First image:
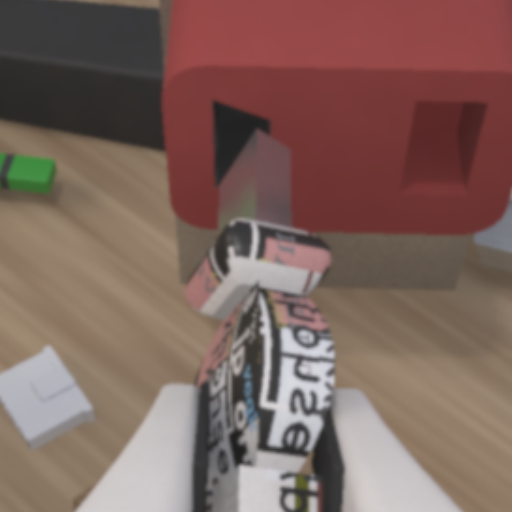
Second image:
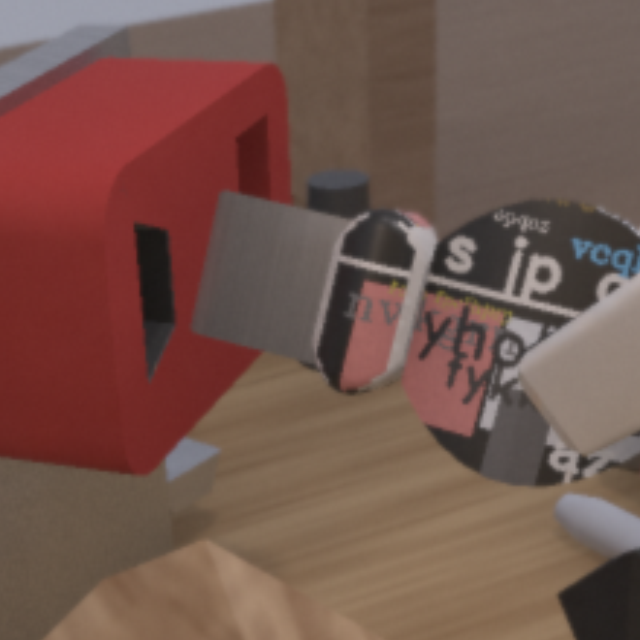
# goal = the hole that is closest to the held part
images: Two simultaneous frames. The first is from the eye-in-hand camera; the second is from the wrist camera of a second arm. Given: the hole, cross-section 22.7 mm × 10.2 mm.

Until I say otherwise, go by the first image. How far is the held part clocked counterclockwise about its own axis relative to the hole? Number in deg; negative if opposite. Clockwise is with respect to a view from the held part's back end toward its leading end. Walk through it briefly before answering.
Across its leading end, its midline runs from [238, 156] to [277, 165]
Matched to the hole, that would run from [237, 160] to [278, 161]
So it's rolled about 21° clockwise
=> -21
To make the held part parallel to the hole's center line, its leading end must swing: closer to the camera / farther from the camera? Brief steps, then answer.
If it were straight, the held part would be seen about 46° from end-on
It's seen about 56° from end-on
Its back end leans 56 - 46 = 10° farther from the camera, so its leading end points closer to the camera
=> Farther
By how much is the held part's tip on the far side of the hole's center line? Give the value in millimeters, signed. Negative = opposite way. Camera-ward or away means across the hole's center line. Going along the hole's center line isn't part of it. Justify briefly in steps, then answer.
The first image: leading end at [257, 160], hole at [241, 146]
The second image: leading end at [213, 261], hole at [157, 291]
Let g be the gap along the axis, d the offset away from the first image's camera, and s the offset to the right in the first image
s ≈ 3.1 mm
In the first image it looks 2.5 mm out along the axis: 0.71 g + 0.7 d - 0.01 s = 2.5
In the second image it looks -4.7 mm across the axis (down is positive): 0.93 d - 0.37 s = -4.7
Solving: g = 7.3 mm, d = -3.8 mm
=> -3.8
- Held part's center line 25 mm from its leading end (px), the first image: [256, 281]
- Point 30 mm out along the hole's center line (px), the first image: [236, 270]
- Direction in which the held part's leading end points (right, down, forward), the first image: [0.02, -0.90, 0.43]
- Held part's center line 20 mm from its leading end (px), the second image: [352, 295]
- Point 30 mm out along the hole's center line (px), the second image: [365, 309]
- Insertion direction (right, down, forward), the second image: [-0.92, -0.15, 0.37]
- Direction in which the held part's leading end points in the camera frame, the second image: [-0.92, -0.28, 0.27]
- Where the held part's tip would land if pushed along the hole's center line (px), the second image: [164, 257]
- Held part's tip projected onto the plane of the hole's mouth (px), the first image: [258, 132]
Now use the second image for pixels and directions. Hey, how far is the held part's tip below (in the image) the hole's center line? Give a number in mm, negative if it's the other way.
-4.7
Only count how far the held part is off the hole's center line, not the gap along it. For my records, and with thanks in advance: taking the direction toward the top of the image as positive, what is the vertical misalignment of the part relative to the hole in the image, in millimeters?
+4.7 mm
